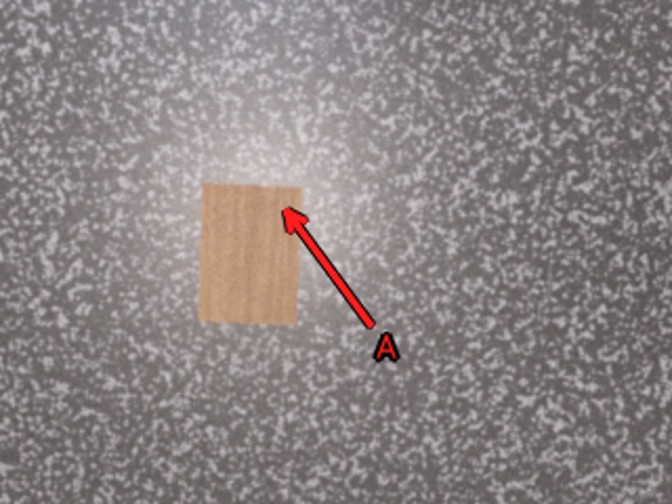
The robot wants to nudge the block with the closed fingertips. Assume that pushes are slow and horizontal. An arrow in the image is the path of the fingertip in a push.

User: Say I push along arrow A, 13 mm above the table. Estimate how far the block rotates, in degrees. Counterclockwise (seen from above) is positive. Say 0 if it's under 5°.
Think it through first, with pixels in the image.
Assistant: The push goes from [370, 324] to [287, 212].
In the image, it goes mostly up.
The center of mass is at [250, 253].
The push's line passes right of the center of mass.
Pushing up, right of the center of mass, turns it counterclockwise.
Answer: 24
